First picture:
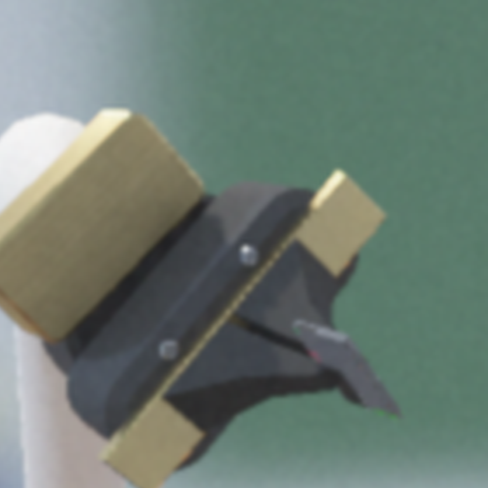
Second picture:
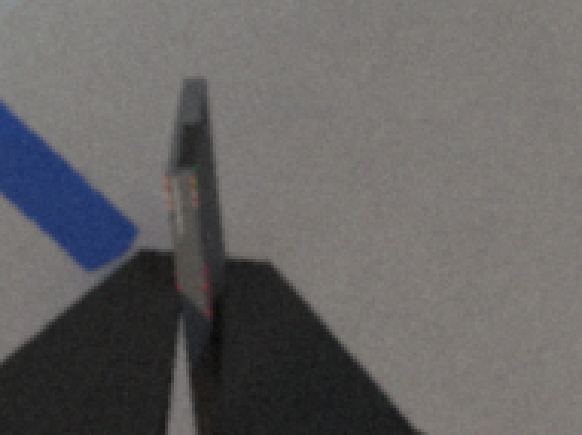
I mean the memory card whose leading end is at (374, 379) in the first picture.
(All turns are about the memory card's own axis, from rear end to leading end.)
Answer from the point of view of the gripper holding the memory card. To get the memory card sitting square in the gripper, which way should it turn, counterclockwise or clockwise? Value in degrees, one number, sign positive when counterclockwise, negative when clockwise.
-11.1
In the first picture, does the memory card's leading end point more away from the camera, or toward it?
toward
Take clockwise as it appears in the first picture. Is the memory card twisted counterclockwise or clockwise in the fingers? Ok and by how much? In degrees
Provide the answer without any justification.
clockwise, 11.1°
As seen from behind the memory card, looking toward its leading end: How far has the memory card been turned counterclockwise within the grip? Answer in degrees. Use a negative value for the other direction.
11.1
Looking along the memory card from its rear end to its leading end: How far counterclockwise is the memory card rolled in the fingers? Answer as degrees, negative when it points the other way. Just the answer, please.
11.1
